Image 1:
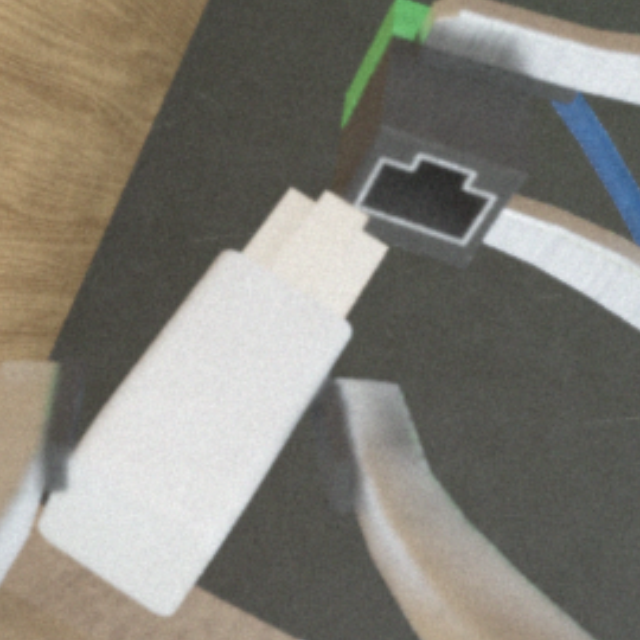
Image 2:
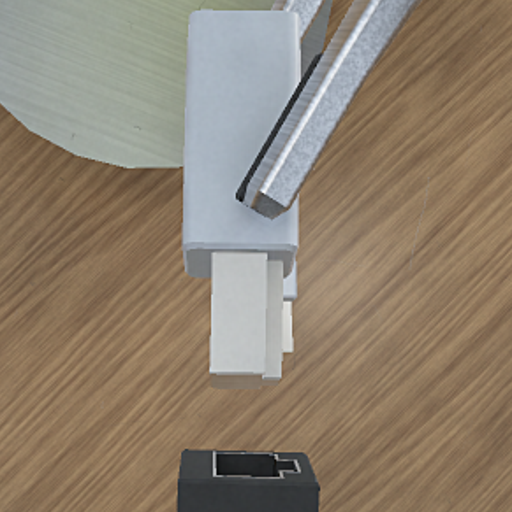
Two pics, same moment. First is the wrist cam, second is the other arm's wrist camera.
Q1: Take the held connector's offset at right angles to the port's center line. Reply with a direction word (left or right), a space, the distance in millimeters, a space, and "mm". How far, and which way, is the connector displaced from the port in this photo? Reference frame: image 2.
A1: left 2 mm

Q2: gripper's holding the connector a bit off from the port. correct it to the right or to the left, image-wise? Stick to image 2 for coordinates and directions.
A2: to the right

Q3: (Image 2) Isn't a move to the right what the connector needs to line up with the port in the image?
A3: Yes

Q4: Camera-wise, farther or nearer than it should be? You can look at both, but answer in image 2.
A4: Farther

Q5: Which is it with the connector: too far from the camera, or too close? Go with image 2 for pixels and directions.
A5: Too far from the camera, 10 mm.

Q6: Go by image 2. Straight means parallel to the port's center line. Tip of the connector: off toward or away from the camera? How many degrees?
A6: Toward, 18°

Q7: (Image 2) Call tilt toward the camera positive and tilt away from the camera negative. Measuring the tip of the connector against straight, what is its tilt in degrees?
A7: +18°
